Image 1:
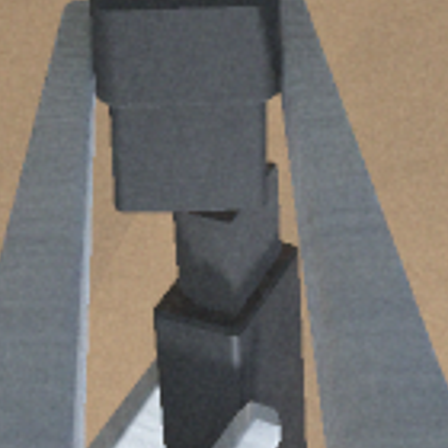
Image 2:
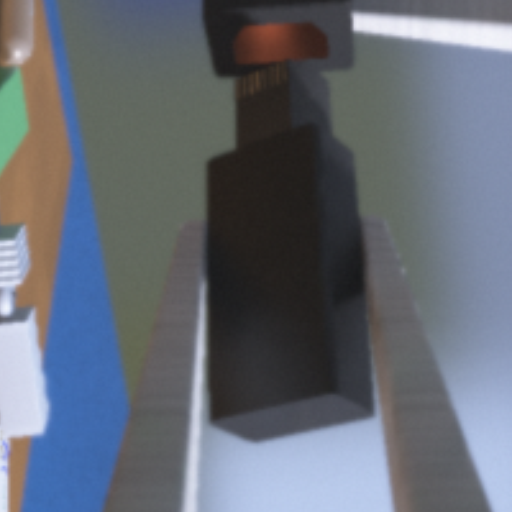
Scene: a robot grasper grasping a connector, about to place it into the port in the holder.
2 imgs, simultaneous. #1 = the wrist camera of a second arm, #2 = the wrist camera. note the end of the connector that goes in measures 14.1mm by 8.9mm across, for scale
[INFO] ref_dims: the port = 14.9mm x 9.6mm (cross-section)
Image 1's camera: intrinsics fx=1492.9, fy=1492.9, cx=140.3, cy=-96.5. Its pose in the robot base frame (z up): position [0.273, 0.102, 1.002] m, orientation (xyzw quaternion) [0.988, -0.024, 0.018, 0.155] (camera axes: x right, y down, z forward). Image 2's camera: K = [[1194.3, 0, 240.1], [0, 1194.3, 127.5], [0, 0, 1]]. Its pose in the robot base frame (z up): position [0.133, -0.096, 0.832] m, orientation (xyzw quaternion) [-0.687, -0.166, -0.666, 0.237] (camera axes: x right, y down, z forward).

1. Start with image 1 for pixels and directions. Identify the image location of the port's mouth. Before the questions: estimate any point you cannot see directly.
(188, 159)
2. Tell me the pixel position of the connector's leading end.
(221, 183)
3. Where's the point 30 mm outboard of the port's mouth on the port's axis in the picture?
(194, 358)
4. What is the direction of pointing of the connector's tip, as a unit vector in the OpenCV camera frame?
[-0.07, -0.93, -0.37]
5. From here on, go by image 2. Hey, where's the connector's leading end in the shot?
(276, 81)
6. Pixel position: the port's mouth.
(280, 43)
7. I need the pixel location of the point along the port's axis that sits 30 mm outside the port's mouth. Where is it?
(285, 210)
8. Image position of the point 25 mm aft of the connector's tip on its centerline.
(282, 223)
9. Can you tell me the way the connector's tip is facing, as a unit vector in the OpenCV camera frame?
[-0.02, -0.86, 0.52]
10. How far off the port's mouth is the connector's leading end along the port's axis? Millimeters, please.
4.4 mm
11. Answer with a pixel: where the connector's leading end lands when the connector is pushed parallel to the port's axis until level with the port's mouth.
(275, 58)
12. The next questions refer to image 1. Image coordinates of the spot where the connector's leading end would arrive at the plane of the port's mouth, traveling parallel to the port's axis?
(221, 153)
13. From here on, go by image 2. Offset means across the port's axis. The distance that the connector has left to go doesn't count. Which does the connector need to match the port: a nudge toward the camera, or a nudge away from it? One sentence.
It needs a nudge toward the camera.
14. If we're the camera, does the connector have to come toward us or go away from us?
toward us
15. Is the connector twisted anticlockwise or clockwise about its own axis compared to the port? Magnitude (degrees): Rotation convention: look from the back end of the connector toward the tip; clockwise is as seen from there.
27° anticlockwise
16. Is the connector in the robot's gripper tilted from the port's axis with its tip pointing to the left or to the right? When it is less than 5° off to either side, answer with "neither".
neither
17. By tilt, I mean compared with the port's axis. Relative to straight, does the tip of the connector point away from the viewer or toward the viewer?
toward
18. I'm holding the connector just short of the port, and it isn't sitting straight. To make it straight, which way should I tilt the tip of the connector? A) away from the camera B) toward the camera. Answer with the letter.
A
